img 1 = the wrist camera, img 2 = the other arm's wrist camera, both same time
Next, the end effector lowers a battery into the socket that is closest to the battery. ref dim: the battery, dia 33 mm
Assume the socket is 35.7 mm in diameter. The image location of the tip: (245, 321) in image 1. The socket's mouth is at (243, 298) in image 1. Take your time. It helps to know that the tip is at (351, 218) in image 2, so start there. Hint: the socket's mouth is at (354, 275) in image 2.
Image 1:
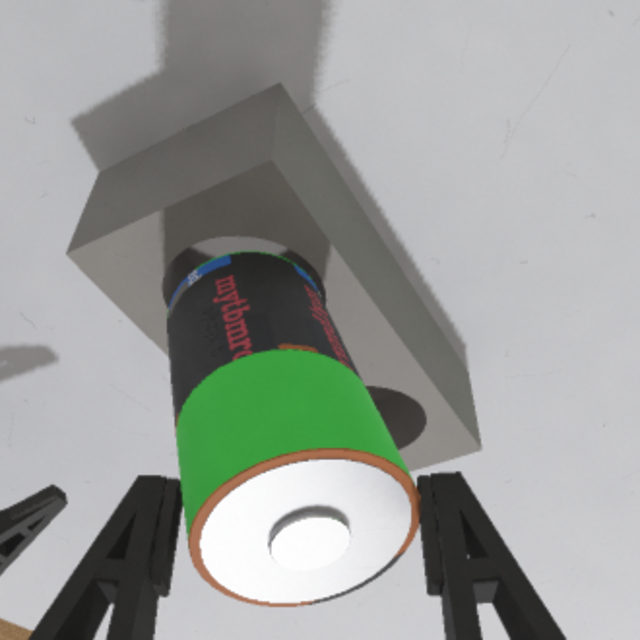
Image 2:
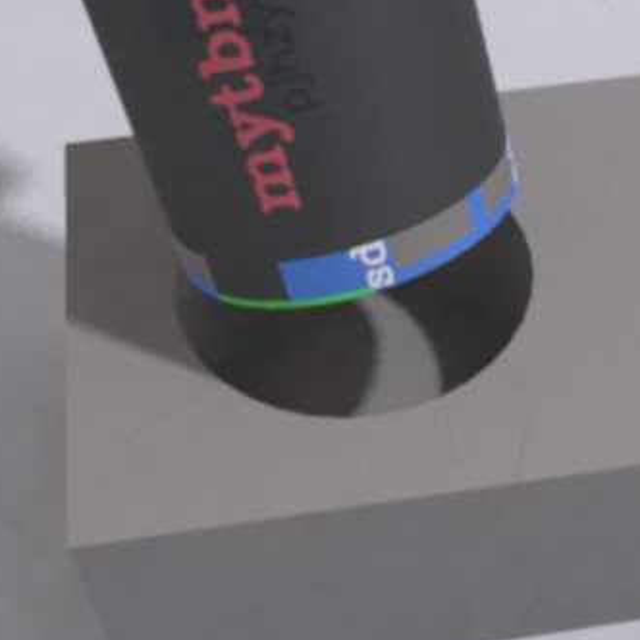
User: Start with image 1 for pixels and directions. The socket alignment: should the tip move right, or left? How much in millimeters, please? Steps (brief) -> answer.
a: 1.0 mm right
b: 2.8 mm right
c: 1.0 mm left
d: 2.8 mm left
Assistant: Tip at (245, 321), socket at (243, 298)
Gap along the axis ≈ 7.0 mm
Pushed straight in, it lands at (248, 297)
Its miss has a component of 4.6 px right
Scale that way ≈ 4.64 px/mm
Offset = 4.6 / 4.64 = 1.0 mm
Answer: c
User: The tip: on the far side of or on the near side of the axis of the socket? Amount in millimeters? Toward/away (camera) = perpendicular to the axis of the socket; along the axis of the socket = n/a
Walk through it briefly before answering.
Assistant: Image 1: tip at (245, 321), socket at (243, 298)
Image 2: tip at (351, 218), socket at (354, 275)
Let g be the gap along the axis, d the offset away from image 1's camera, and s the offset to the right in image 1
s ≈ 1.0 mm
In image 1 it looks 4.9 mm out along the axis: 0.73 g + 0.69 d = 4.9
In image 2 it looks 5.4 mm out along the axis: 0.67 g - 0.44 d + 0.6 s = 5.4
Solving: g = 7.0 mm, d = -0.3 mm
Answer: Near side, 0.3 mm
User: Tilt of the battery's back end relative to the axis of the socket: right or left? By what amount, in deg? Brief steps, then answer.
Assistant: Tip at (245, 321)
50 mm back along its center line: (292, 486)
If it were straight, that would be at (225, 543)
The difference has a component of 58.6 px right
At about 6.41 px/mm, that's 58.6 / 6.41 = 9.1 mm
Its back end leans asin(9.1 / 50) = 10° that way, so its tip points left
Answer: Right, 10°
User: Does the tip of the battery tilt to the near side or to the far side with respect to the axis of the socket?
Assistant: Far side
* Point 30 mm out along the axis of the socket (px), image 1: (231, 413)
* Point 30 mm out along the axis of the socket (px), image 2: (323, 34)
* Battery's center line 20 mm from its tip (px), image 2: (290, 21)
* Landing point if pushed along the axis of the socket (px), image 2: (357, 267)
